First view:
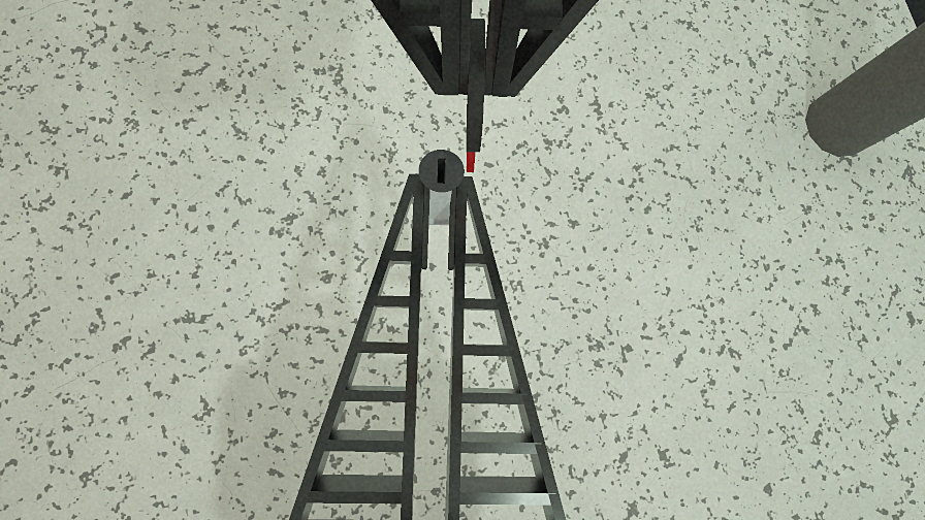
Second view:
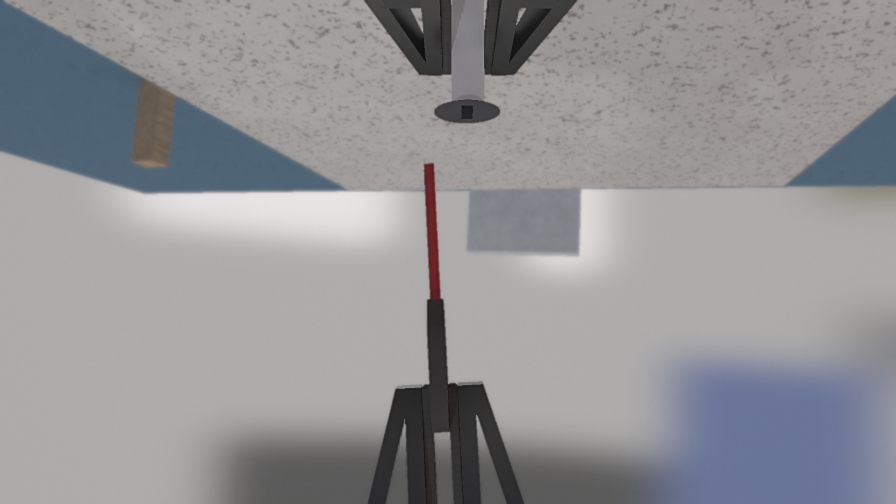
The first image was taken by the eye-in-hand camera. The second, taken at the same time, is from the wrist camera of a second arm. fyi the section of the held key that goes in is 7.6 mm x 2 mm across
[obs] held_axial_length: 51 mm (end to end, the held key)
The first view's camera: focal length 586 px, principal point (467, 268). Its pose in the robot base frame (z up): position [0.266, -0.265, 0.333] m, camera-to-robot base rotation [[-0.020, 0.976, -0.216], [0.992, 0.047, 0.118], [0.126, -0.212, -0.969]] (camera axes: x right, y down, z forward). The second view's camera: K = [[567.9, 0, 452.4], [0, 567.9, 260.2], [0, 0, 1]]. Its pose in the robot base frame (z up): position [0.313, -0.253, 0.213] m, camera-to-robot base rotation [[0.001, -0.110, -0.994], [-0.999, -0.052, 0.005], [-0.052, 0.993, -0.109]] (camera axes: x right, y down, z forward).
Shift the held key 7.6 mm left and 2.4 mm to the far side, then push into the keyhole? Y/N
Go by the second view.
No. That move goes the wrong way. Tilt the held key's back end 3° left, pivoting on its tip. Shift the held key 7.6 mm right and 2.4 mm to the far side. Then push it straight in.
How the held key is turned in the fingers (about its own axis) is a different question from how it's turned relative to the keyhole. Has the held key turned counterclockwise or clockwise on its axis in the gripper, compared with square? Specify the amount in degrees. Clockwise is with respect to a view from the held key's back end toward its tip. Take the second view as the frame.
0°
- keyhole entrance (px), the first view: (441, 170)
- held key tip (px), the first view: (470, 164)
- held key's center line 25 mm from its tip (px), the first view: (472, 120)
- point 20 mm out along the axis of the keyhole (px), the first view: (443, 141)
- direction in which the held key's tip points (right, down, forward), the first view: [-0.02, 0.24, 0.97]
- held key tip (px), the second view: (429, 164)
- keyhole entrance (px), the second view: (467, 112)
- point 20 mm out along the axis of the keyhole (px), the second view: (467, 208)
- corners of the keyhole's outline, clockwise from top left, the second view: (461, 105), (473, 105), (472, 118), (461, 118)
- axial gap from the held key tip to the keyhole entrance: 11.6 mm
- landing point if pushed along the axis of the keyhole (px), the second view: (429, 107)
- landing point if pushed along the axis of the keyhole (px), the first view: (466, 179)
